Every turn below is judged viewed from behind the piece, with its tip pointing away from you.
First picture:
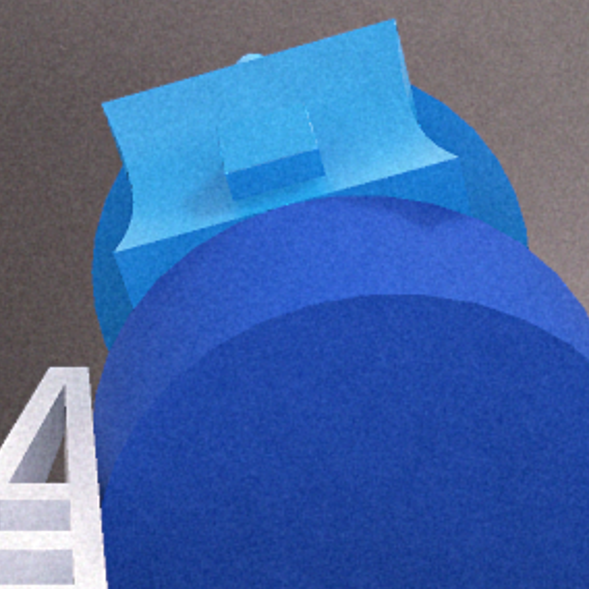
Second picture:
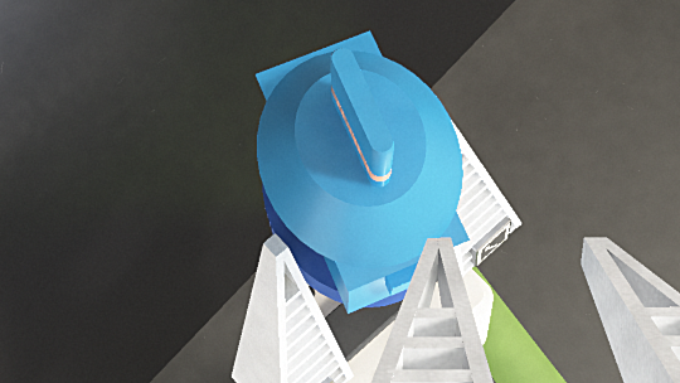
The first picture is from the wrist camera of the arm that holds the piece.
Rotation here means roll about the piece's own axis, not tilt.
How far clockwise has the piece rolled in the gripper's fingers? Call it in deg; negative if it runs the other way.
-18
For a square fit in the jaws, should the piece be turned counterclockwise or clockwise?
Clockwise
